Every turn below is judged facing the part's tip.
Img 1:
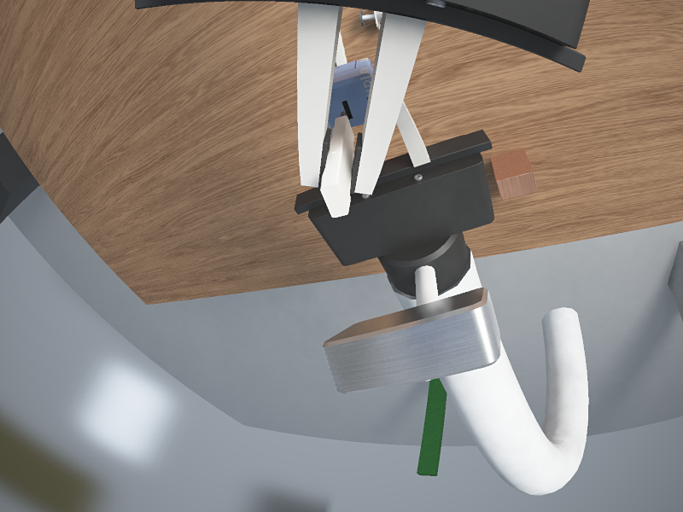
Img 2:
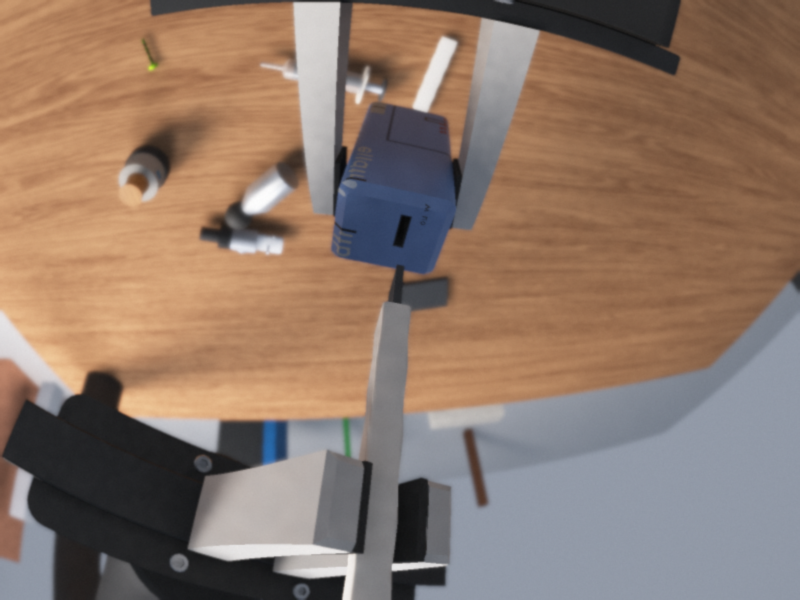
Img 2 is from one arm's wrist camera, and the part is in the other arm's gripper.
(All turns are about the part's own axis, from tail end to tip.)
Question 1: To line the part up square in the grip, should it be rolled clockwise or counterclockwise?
Counterclockwise
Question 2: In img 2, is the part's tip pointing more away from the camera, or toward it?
Away
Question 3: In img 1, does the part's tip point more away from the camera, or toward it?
Away
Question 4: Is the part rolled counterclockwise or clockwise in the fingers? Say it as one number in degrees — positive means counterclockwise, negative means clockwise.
-26
